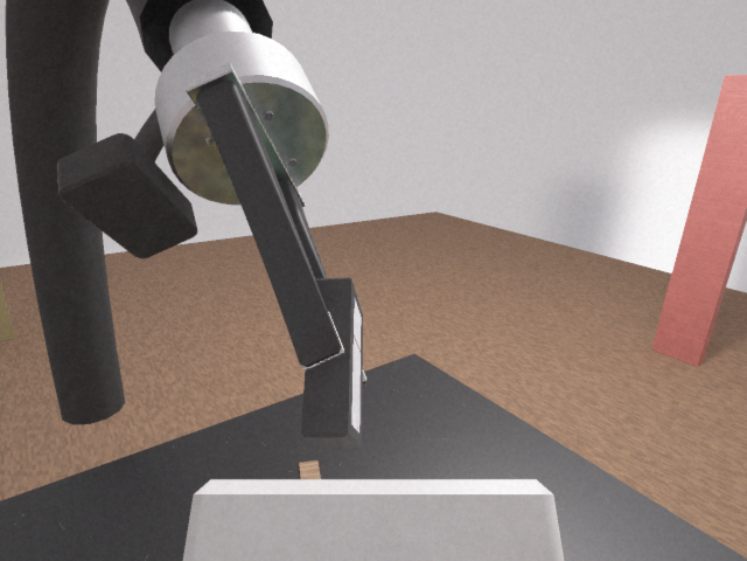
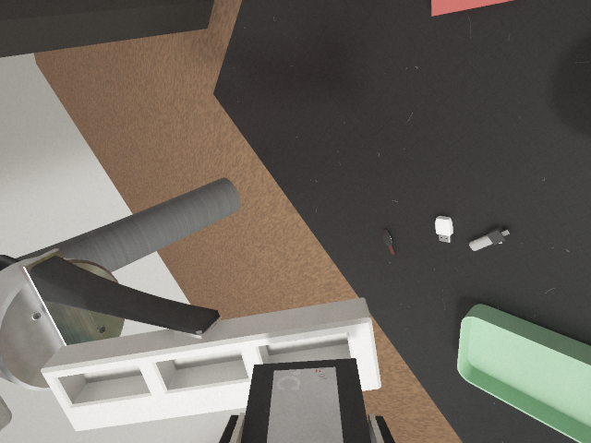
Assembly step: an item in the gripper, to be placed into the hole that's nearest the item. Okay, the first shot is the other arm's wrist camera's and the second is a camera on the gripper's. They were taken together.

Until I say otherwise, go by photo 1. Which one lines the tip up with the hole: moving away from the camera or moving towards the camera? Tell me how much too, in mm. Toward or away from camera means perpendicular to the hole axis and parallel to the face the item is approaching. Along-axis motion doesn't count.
2.1 mm towards
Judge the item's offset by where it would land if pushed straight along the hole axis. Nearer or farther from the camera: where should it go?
nearer
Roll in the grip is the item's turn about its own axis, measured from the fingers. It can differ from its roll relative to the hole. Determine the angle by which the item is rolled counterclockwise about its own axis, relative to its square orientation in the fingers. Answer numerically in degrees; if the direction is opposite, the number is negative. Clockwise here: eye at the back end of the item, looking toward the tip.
+5
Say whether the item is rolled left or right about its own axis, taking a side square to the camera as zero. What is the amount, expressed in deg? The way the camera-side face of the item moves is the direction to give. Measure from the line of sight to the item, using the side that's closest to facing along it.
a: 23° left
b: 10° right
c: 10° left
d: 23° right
c
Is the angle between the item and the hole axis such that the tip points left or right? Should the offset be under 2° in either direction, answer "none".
none
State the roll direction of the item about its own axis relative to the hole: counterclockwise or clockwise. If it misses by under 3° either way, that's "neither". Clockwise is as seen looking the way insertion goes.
Clockwise
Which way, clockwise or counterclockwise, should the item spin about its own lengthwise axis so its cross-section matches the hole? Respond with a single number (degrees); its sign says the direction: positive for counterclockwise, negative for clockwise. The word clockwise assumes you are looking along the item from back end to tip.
+6
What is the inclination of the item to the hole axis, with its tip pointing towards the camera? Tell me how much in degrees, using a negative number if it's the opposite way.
-1
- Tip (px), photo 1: x=334, y=444
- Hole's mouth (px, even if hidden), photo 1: x=356, y=503
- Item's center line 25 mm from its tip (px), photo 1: x=336, y=375
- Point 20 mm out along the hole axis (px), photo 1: x=357, y=441
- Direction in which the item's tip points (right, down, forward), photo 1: [0.00, 0.90, -0.44]
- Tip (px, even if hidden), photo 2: x=306, y=375
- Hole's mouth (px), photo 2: x=305, y=356
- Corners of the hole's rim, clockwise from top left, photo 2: x=257, y=348, x=346, y=334, x=352, y=364, x=266, y=377
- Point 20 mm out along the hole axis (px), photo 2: x=306, y=393
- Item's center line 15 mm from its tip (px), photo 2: x=306, y=408
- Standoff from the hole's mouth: 19.1 mm
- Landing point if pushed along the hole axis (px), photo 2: x=305, y=340
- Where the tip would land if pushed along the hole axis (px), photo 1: x=332, y=503
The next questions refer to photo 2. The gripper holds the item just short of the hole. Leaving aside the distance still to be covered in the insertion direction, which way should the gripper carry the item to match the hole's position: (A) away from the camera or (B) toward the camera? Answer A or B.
A
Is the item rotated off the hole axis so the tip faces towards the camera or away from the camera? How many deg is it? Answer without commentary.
0°
